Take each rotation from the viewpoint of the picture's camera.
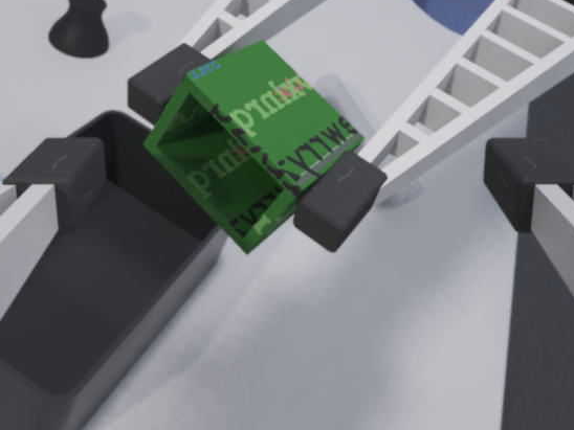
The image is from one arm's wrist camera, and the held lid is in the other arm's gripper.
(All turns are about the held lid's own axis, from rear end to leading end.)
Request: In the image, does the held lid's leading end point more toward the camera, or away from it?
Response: toward

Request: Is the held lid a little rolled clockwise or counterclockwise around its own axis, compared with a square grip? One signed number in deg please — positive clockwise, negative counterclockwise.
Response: 14

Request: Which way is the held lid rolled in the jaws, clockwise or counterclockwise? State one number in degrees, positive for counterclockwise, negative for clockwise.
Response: -14
